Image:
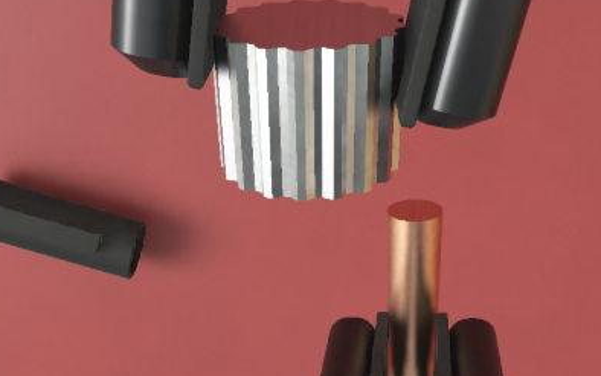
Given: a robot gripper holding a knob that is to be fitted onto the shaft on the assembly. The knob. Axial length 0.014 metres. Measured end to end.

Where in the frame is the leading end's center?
(309,163)

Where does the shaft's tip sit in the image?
(414,210)

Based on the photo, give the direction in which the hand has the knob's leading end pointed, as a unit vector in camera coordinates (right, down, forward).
[0.02, 0.79, 0.61]

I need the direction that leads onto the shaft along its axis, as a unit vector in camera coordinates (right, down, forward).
[0.05, 0.82, 0.57]

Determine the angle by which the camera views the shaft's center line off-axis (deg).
67°

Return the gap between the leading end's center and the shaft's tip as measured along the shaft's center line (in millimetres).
12.0 mm

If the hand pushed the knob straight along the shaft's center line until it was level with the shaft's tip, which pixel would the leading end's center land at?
(314,265)

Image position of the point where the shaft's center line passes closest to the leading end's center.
(417,115)

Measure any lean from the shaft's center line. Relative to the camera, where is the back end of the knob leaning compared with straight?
Toward the camera

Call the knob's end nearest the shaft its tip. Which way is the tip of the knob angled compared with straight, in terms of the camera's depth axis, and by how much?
Away from the camera, 3°

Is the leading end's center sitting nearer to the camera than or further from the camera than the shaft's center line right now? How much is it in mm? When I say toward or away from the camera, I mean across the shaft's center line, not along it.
Nearer, 14.9 mm

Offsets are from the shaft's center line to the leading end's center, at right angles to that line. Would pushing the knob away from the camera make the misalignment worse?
No

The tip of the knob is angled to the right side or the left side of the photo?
It is angled to the left side.

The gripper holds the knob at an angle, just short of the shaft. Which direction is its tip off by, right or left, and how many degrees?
Left, 2 degrees
